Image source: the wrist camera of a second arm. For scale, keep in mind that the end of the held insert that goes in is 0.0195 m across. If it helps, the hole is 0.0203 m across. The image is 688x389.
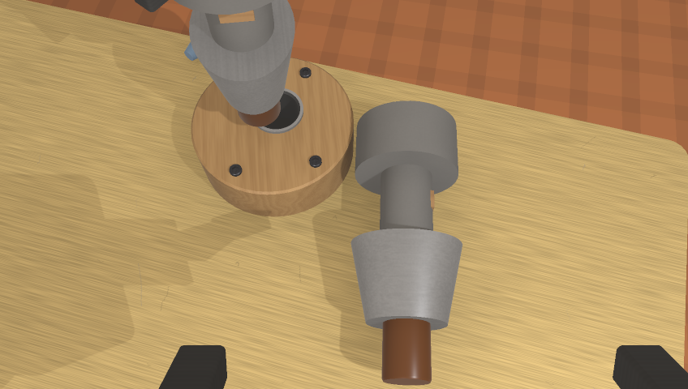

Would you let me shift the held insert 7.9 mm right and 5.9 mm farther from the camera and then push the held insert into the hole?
No. Tilt the held insert's rear end 2° farther from the camera, pivoting on its tip. Then make that move, and push it straight in.
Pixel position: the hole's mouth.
(276, 109)
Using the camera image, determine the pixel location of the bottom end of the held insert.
(259, 109)
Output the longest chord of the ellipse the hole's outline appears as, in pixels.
43 px
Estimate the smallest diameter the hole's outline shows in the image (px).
35 px
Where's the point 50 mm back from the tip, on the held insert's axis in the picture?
(244, 38)
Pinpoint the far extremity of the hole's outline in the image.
(273, 92)
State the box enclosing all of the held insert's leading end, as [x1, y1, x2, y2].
[239, 92, 279, 126]
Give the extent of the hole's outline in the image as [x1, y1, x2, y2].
[255, 91, 298, 127]
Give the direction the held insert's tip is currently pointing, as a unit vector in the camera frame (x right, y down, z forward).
[-0.02, 0.40, 0.92]
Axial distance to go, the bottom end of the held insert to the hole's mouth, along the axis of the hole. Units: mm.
11.6 mm
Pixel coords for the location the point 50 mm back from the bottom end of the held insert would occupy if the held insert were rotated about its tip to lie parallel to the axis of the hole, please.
(240, 34)
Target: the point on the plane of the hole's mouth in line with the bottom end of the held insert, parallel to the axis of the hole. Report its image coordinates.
(262, 122)
